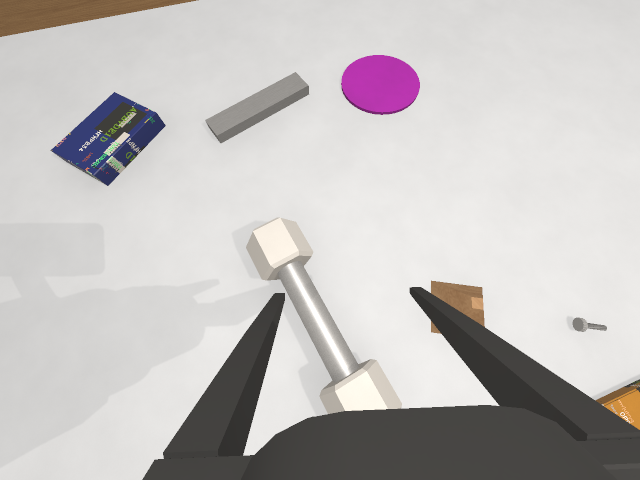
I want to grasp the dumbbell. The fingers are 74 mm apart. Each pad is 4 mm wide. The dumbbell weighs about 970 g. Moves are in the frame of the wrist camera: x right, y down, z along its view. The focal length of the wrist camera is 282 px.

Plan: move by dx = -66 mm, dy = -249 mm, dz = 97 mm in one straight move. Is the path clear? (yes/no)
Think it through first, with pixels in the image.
Path of the gripper's tip: [347, 292] to [267, 7]
Height above the table: 104 mm to 104 mm
Nothing is in the way.
Answer: yes

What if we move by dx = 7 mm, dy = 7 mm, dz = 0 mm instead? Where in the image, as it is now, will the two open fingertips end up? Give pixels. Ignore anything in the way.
[297, 306] and [421, 301]

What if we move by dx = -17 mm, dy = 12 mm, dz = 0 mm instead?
[255, 316] and [380, 310]

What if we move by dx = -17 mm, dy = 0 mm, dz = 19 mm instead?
[263, 290] and [375, 285]

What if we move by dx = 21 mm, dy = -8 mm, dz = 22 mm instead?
[319, 277] and [429, 272]

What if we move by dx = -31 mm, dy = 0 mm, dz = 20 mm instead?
[242, 289] and [353, 284]

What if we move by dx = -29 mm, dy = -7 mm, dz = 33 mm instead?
[249, 276] and [353, 272]

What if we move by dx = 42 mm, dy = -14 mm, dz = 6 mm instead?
[355, 270] and [475, 265]

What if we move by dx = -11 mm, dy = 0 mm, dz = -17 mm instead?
[260, 302] and [399, 295]
